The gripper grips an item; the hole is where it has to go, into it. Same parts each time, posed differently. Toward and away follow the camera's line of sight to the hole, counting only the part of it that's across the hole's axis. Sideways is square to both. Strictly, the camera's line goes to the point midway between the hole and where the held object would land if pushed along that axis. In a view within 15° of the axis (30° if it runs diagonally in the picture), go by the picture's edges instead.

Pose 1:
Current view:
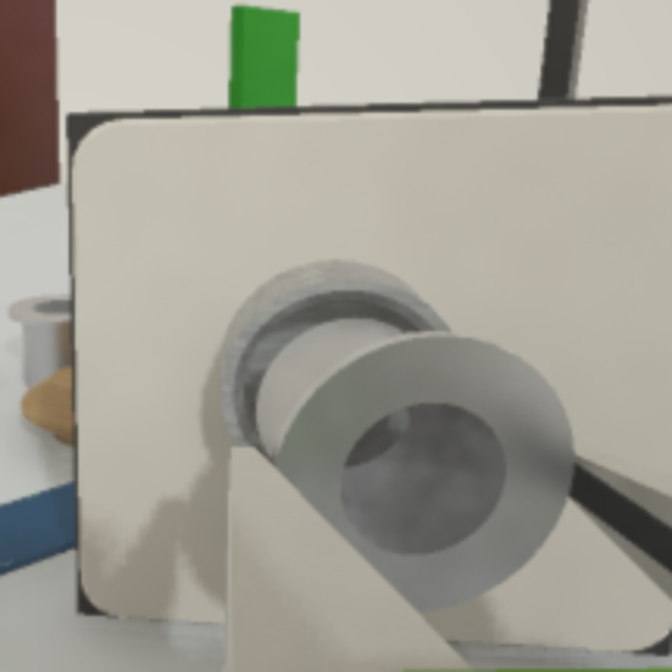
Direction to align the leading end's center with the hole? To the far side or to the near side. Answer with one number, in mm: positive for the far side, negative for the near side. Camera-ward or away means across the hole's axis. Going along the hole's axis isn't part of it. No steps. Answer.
-0.1

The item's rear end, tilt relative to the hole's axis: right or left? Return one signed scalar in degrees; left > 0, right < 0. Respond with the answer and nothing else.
-10

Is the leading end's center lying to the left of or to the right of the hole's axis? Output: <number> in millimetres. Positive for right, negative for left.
0.0
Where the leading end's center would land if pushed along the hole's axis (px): (341, 394)

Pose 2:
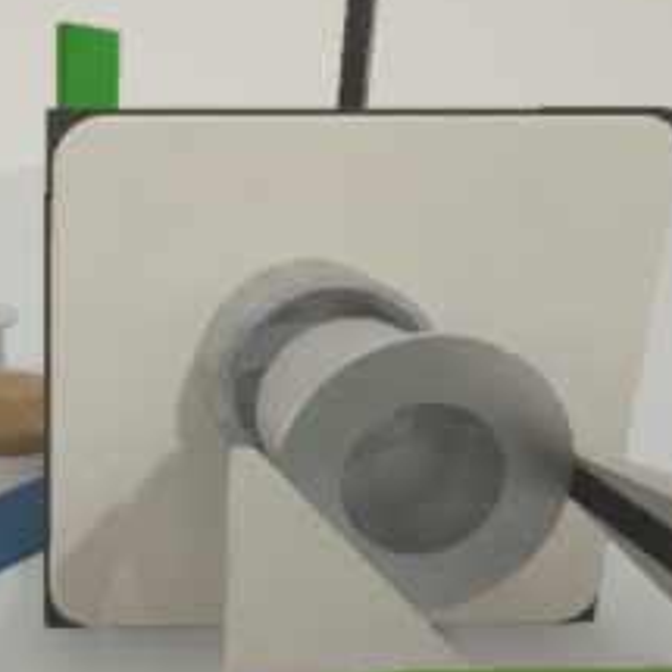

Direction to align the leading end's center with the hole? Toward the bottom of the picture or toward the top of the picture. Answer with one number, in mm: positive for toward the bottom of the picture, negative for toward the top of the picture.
0.0

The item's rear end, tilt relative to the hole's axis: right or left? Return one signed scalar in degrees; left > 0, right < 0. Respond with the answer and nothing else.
0

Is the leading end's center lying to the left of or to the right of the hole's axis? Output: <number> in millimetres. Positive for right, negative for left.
0.0
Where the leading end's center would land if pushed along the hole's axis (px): (330, 389)

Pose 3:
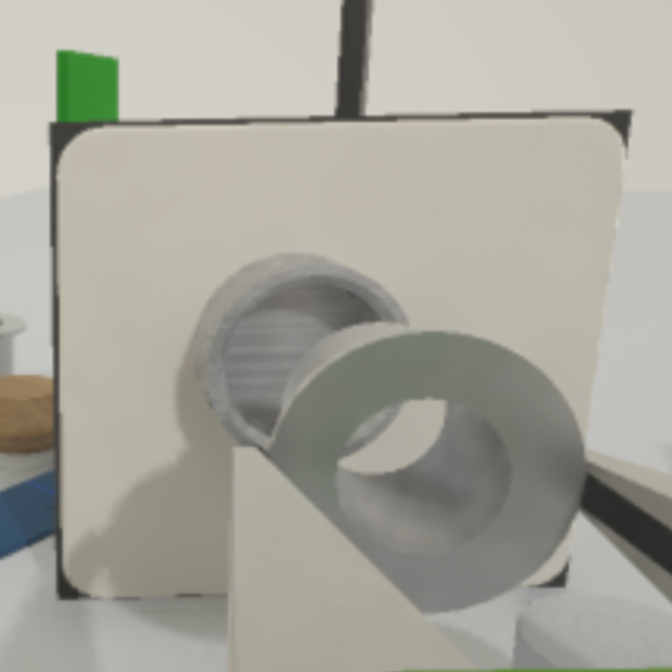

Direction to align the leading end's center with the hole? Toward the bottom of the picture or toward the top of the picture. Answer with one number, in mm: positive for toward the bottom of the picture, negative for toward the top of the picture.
0.0

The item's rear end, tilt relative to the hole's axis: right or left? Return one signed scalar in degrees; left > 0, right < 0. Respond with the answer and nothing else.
+9

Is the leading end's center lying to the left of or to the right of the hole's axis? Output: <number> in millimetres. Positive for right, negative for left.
+2.3
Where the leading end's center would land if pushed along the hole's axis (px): (323, 368)

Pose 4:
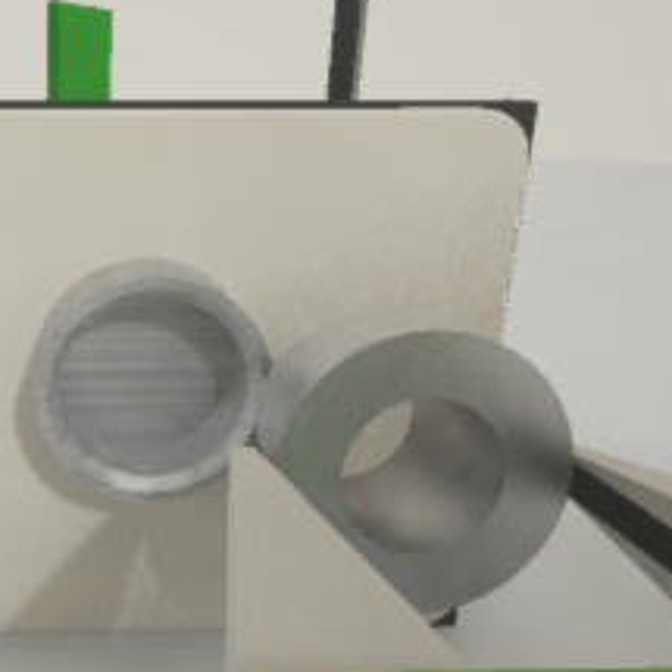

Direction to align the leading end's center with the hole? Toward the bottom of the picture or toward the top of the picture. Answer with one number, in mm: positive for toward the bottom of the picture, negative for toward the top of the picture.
-2.0

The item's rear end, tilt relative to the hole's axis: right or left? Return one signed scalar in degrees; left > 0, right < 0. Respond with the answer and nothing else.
0

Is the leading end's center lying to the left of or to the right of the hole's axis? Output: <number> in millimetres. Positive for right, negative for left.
+29.5
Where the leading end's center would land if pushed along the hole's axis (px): (337, 404)

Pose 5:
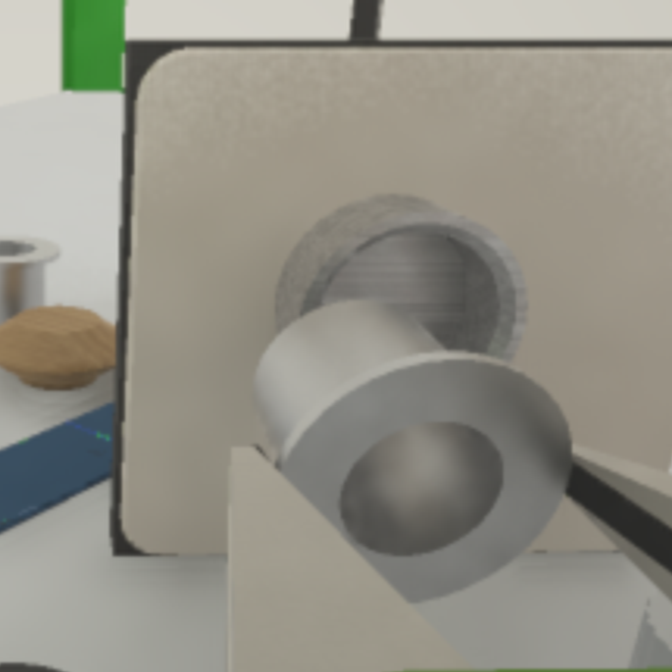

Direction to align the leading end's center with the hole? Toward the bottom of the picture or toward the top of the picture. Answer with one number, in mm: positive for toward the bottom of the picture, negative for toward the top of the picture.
-5.0

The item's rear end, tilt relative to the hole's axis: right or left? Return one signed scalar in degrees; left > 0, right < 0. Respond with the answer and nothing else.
-2

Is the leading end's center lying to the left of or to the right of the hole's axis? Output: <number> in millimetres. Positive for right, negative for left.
-15.3
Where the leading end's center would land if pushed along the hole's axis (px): (317, 353)

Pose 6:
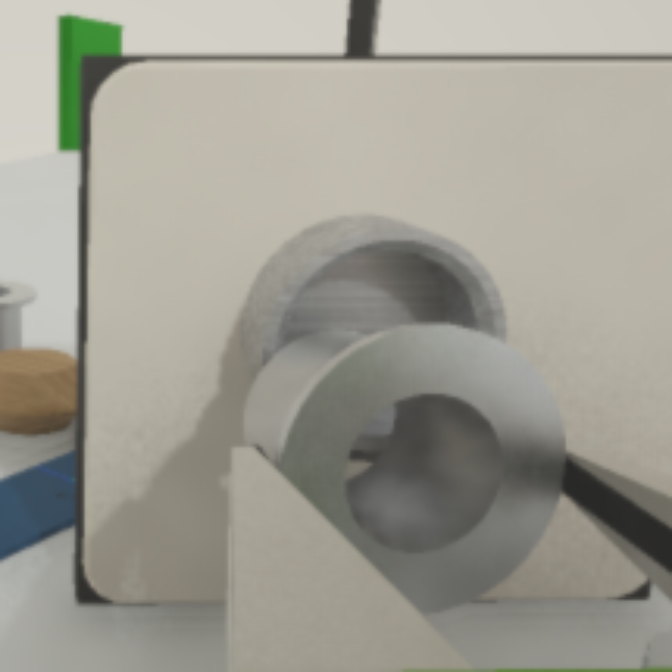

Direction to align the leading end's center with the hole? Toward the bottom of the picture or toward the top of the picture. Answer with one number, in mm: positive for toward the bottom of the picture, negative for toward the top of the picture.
-10.7

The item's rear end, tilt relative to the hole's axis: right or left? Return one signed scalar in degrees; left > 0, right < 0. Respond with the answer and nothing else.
-5

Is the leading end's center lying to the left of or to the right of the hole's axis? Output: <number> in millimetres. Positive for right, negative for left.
-8.2
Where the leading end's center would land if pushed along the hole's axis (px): (325, 413)

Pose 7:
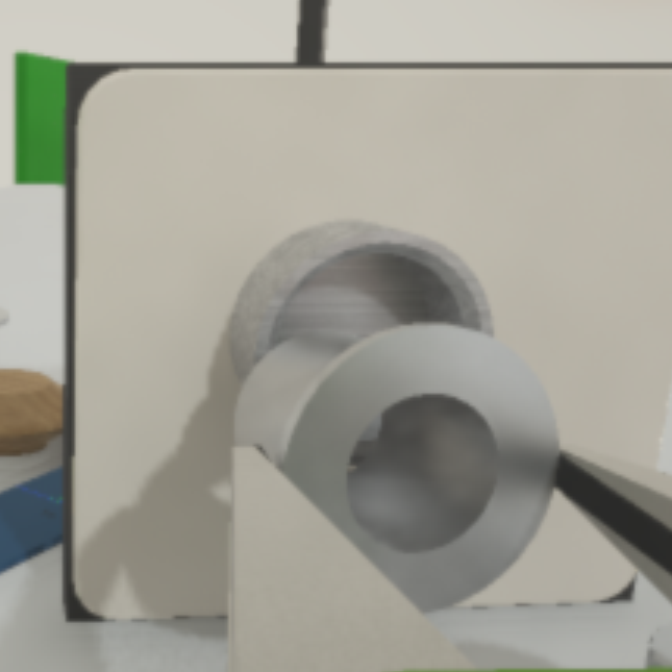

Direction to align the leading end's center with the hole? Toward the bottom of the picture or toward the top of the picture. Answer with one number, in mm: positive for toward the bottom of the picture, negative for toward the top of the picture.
-10.2

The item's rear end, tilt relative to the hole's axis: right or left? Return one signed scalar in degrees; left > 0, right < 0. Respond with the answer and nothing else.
-6

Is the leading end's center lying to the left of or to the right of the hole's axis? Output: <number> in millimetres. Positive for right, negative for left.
-8.7
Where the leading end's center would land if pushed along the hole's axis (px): (315, 415)

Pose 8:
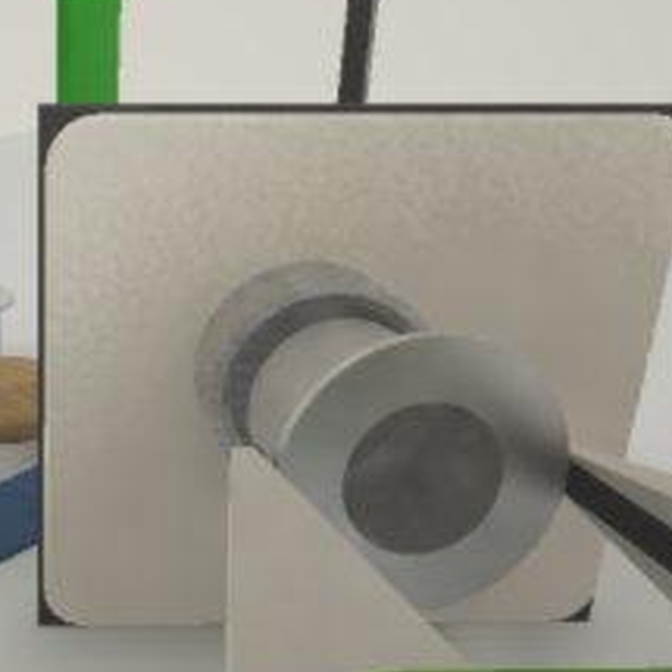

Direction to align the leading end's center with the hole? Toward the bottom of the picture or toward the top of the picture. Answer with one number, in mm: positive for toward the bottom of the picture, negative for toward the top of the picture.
+0.4

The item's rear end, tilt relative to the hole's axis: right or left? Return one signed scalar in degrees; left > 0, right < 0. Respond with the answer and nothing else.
-3

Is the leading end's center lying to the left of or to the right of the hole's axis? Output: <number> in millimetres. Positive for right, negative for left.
-0.2
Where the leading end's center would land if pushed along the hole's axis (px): (326, 394)
